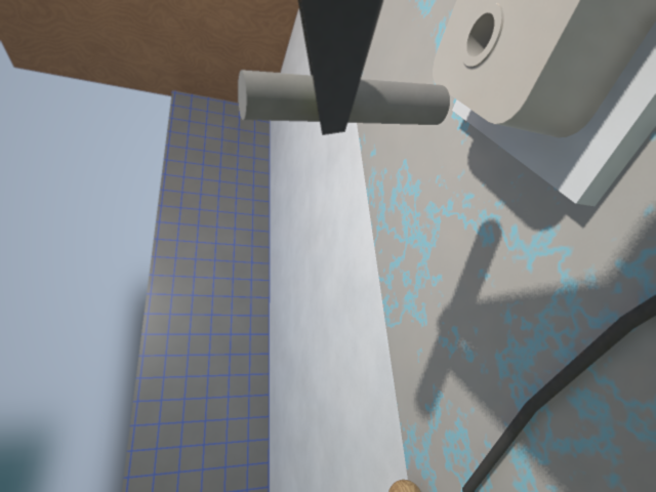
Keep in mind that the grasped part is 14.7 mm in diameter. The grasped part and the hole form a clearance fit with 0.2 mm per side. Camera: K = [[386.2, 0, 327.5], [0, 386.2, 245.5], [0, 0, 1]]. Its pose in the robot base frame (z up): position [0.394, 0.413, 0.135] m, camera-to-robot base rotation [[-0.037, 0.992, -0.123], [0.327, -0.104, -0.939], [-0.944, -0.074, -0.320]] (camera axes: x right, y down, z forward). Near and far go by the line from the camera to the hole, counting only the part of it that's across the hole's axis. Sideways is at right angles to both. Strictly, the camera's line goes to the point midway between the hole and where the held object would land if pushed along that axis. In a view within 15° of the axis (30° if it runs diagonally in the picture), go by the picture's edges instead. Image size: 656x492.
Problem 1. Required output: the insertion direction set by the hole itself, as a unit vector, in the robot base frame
[0.00, 0.00, -1.00]
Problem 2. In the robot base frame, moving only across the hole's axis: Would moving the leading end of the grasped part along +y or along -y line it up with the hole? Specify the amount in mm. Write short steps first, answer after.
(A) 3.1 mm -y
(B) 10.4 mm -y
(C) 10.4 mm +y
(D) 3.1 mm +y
Move toward the bottom of the picture ≈ -26.6 mm, along [0.80, -0.60, 0.00]
Move to the far side ≈ 7.0 mm, along [-0.60, -0.80, 0.00]
y: -26.6 × -0.6 + 7.0 × -0.8 = 10.4 mm
=> C
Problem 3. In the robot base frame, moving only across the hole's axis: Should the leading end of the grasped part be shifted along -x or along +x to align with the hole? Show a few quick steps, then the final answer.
Move toward the bottom of the picture ≈ -26.6 mm, along [0.80, -0.60, 0.00]
Move to the far side ≈ 7.0 mm, along [-0.60, -0.80, 0.00]
x: -26.6 × 0.8 + 7.0 × -0.6 = -25.5 mm
=> -x
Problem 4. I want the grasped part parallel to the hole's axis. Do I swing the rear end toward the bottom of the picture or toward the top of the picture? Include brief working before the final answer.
Tip at (437, 105)
50 mm back along its center line: (315, 99)
If it were straight, that would be at (313, 77)
The difference has a component of 18.5 px toward the bottom of the picture
At about 3.12 px/mm, that's 18.5 / 3.12 = 5.9 mm
Its rear end leans asin(5.9 / 50) = 7° that way, so its tip points toward the top of the picture
=> Up
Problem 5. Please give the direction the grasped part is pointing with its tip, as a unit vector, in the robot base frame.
[-0.17, -0.03, -0.99]
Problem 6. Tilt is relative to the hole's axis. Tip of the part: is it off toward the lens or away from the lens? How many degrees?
Away from the lens, 7°
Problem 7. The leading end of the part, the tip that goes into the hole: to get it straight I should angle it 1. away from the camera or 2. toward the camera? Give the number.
2
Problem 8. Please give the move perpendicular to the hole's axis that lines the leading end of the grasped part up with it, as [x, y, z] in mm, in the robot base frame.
[-25.5, 10.3, 0.0]
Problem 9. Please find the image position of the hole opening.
(479, 35)
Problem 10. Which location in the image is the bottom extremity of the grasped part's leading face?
(432, 124)
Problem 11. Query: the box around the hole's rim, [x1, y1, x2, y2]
[466, 12, 494, 56]
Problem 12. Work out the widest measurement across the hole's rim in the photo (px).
47
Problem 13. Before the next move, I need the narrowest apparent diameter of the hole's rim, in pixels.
22
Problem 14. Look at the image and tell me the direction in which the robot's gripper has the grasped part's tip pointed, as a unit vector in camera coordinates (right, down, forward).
[0.93, -0.09, 0.36]
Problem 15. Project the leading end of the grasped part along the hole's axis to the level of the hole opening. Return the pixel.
(462, 111)
